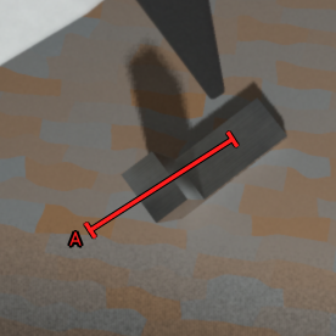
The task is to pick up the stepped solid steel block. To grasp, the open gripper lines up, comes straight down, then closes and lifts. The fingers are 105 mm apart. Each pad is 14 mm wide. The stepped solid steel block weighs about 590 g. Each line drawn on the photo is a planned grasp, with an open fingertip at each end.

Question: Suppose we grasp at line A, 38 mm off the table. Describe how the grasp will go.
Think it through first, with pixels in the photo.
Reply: Open fingertips: [90, 230] and [232, 139]
Way in: clear.
The fingers overlap it by 24 mm from their tips.
Width at the pads: 23 mm
Once gripped, the pads press on it head-on.
Weight: about 590 g
Center of mass: [193, 172], 17 mm horizontally from the middle of where it's gripped
The pads can hold that.
Answer: It's held firmly, and lifts cleanly.
